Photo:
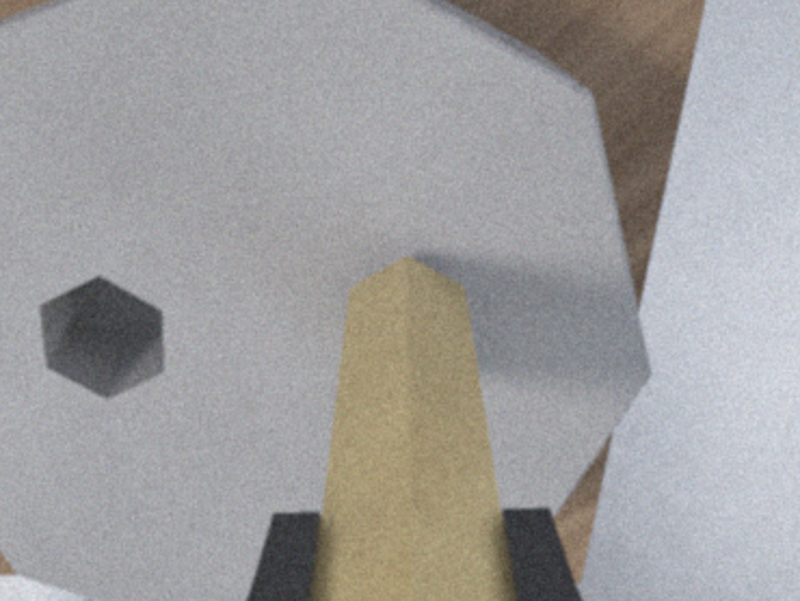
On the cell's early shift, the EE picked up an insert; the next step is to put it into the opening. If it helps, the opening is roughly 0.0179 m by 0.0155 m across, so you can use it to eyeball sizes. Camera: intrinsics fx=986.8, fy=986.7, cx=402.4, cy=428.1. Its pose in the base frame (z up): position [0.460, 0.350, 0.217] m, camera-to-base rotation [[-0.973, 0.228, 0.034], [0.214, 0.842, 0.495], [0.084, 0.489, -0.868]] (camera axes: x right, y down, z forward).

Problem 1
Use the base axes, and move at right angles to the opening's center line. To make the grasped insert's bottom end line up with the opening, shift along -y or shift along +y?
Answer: -y
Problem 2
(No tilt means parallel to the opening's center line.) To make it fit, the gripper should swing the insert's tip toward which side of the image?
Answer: Left
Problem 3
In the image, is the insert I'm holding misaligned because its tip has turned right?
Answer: Yes
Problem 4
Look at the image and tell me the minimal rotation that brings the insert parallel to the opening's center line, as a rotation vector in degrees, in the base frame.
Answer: [-1, -4, 0]
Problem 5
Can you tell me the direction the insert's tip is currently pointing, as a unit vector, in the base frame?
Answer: [-0.08, 0.03, -1.00]
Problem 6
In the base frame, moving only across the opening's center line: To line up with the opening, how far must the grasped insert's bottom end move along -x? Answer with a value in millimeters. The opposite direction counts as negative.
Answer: -40
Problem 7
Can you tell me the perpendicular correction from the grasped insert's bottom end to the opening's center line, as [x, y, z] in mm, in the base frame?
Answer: [39.6, -5.9, 0.0]
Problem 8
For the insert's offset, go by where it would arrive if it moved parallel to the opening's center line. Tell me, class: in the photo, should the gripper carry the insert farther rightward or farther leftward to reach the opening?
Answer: It should carry it farther leftward.
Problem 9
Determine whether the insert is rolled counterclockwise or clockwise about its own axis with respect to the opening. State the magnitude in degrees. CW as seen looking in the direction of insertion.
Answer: 6 deg counterclockwise
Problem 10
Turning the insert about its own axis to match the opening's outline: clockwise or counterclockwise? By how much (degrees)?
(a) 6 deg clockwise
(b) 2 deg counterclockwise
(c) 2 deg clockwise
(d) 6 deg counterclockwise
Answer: a
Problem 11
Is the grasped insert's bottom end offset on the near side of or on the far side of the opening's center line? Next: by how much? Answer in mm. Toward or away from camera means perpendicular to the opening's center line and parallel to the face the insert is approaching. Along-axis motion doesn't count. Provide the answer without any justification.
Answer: 10 mm to the near side
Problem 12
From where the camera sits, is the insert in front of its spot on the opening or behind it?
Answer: in front
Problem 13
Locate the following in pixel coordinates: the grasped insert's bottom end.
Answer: x=407, y=318
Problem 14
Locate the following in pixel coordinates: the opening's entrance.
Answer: x=103, y=339
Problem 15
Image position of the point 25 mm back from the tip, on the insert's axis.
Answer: x=409, y=406
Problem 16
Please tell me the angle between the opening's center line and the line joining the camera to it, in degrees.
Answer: 27
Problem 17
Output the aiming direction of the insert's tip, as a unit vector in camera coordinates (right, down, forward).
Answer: [0.00, -0.48, 0.88]
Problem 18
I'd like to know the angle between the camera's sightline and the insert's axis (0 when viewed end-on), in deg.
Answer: 23
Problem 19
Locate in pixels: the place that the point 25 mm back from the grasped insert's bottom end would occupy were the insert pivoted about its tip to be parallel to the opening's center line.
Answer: x=428, y=408
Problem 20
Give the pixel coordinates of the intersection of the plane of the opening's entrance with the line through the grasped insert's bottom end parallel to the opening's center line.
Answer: x=405, y=310
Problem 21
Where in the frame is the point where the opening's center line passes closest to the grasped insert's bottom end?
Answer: x=99, y=347
